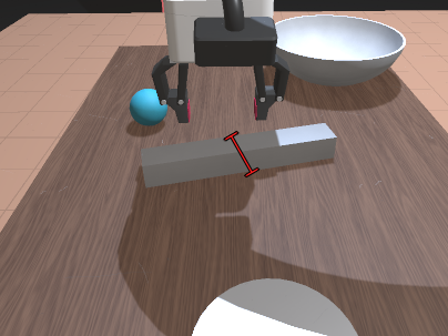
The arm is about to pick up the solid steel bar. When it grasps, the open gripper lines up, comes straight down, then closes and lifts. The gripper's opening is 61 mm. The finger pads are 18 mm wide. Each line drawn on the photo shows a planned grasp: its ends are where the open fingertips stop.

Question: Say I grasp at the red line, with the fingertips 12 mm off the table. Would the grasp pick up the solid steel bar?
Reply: Yes.
